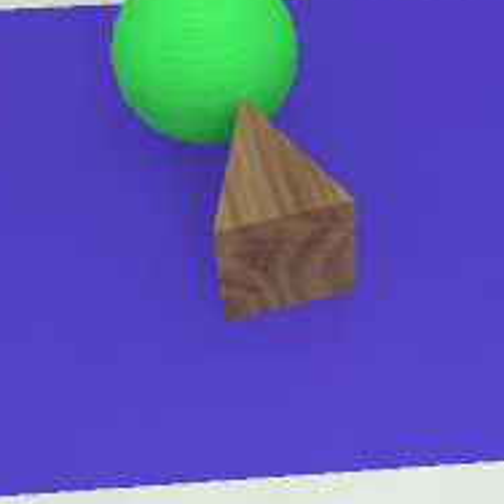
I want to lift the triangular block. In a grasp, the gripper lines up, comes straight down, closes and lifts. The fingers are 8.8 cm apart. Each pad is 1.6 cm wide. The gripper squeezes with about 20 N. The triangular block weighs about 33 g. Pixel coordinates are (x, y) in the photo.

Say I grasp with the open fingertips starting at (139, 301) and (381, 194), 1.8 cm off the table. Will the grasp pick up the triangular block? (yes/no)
yes
